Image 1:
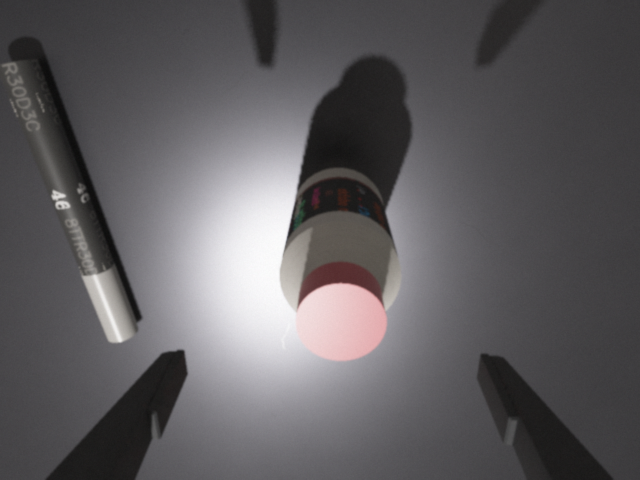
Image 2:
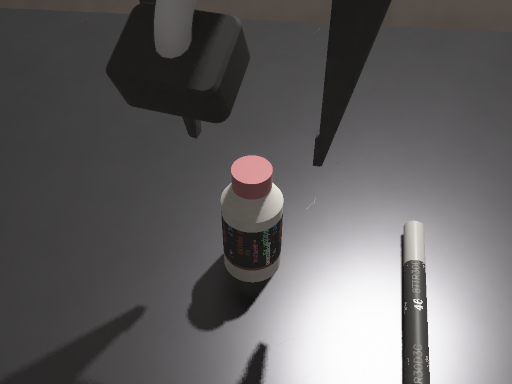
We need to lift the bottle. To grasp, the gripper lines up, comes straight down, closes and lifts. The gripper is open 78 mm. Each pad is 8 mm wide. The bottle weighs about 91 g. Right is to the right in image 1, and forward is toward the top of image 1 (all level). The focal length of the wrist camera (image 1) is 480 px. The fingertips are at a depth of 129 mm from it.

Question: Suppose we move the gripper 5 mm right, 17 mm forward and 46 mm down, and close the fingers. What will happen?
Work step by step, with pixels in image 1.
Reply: Open fingertips: (233, 236) and (462, 238)
Their height above the table: 73 mm
Way in: clear.
The fingers overlap it by 25 mm from their tips.
They meet a corner or a slope.
That's too steep for friction to hold.
Answer: It slips out as the fingers close.
